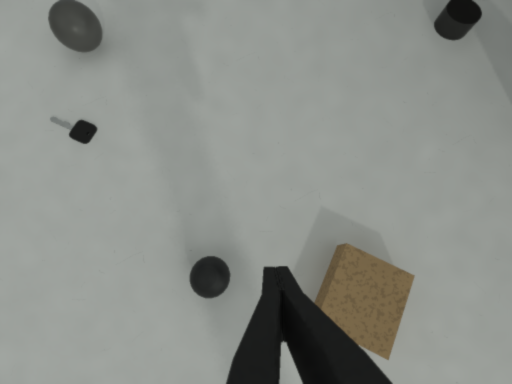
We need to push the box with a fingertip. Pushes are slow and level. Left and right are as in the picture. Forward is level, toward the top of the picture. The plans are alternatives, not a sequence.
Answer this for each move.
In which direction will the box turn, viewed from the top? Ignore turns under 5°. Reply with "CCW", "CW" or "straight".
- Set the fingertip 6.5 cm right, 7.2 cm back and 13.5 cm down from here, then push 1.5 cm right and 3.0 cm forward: straight
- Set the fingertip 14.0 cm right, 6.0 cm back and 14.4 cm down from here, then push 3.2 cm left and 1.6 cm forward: CW
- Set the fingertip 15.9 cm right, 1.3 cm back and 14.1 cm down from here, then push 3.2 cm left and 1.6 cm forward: CCW
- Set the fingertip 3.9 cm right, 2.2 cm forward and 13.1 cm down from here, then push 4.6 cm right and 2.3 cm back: CW
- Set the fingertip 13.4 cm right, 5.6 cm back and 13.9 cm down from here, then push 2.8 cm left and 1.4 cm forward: CW
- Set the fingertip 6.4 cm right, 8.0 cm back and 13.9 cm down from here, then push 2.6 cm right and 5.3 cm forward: straight
